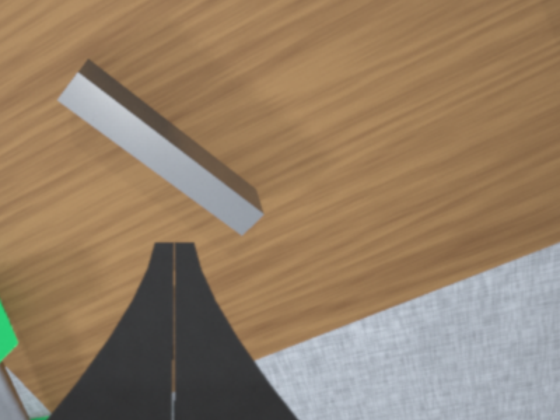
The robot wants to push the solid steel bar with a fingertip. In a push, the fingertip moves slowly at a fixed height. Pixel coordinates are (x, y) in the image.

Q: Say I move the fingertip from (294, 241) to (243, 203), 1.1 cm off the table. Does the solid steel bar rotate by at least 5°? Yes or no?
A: No

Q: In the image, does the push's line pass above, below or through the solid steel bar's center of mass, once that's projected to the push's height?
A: Through it

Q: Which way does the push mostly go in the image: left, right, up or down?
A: left
